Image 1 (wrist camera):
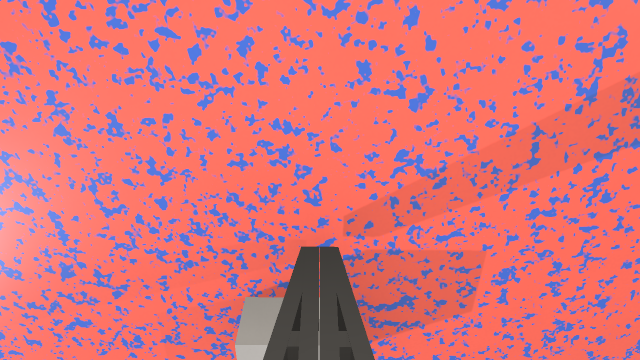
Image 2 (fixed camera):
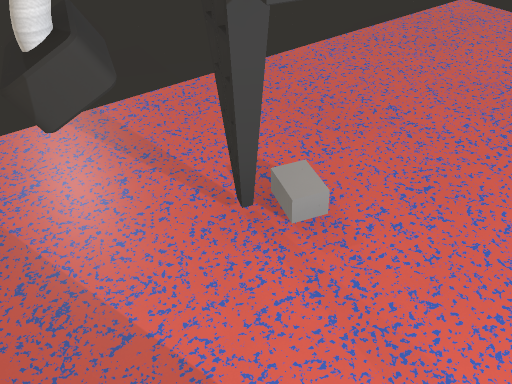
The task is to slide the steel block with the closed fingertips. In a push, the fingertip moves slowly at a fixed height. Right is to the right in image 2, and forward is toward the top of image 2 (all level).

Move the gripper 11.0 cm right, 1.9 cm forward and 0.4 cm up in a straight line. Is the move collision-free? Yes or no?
No
